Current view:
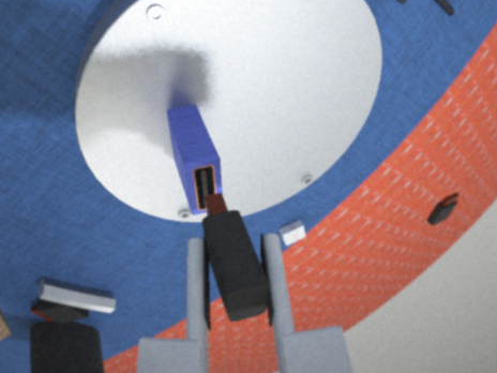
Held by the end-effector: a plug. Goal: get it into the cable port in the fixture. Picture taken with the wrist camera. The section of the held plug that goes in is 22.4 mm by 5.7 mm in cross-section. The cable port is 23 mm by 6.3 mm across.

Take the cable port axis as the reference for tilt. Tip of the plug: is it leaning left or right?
Right.
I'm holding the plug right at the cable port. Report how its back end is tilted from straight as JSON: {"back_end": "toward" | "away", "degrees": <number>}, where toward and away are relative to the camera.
{"back_end": "away", "degrees": 2}
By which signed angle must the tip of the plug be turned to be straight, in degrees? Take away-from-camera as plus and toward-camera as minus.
+2°
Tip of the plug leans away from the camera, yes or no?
No
